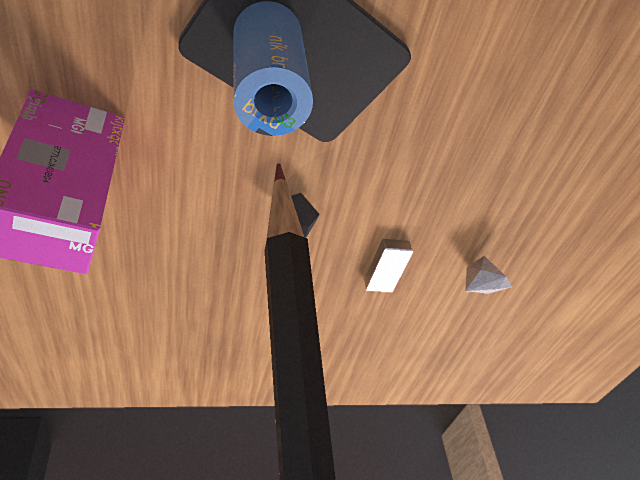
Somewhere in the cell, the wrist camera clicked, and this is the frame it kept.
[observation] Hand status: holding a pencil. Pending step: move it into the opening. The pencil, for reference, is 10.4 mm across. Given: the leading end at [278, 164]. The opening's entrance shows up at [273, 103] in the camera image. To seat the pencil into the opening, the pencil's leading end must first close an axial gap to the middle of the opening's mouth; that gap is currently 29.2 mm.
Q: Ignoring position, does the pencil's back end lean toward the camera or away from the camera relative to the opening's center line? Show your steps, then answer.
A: If it were straight, the pencil would be seen about 40° from end-on
It's seen about 50° from end-on
Its back end leans 50 - 40 = 10° away from the camera, so its leading end points toward the camera
Answer: away

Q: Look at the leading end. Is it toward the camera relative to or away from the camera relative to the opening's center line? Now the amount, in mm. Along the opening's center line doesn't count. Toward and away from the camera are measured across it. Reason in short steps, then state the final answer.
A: Leading end at [278, 164], opening at [273, 103]
Gap along the axis ≈ 29.2 mm
Pushed straight in, it lands at [272, 97]
Its miss has a component of 5.5 px toward the camera
Scale that way ≈ 3.07 px/mm
Offset = 5.5 / 3.07 = 1.8 mm
Answer: toward, 1.8 mm

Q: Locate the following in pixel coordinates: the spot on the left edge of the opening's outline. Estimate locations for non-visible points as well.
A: [254, 104]

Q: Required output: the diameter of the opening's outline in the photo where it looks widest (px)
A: 39 px

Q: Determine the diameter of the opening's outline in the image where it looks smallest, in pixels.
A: 33 px

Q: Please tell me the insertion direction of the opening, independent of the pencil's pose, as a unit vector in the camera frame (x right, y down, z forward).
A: [-0.11, -0.73, 0.67]

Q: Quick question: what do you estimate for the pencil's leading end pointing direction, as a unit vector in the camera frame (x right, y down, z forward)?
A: [-0.11, -0.84, 0.53]

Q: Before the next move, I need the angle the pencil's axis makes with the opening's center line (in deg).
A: 10°
